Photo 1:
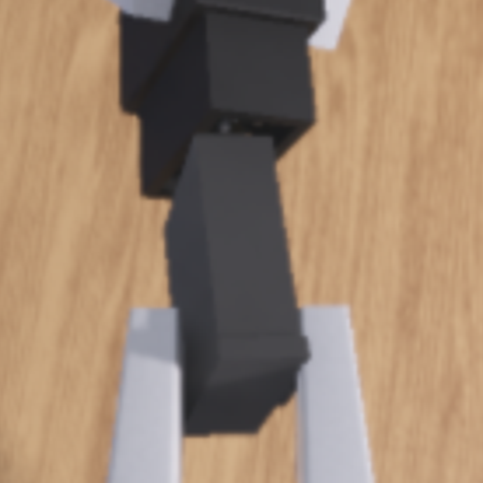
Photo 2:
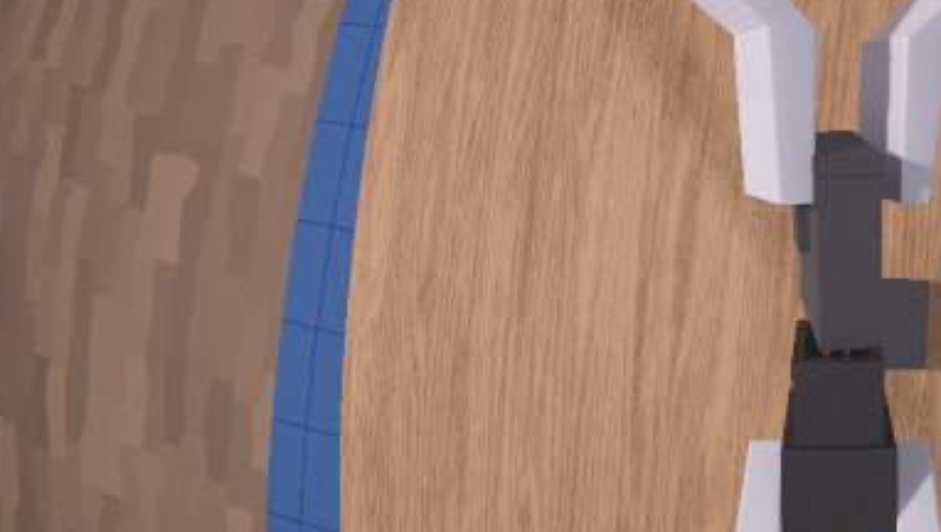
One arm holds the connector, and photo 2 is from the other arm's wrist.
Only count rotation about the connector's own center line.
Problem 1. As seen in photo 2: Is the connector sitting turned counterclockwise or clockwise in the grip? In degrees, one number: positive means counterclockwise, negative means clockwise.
-13
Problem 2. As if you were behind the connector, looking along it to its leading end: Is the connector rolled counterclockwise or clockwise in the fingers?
Clockwise
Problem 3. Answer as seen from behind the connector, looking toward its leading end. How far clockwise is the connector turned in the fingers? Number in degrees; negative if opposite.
+13
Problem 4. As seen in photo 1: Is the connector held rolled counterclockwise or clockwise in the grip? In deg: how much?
Clockwise, 13°
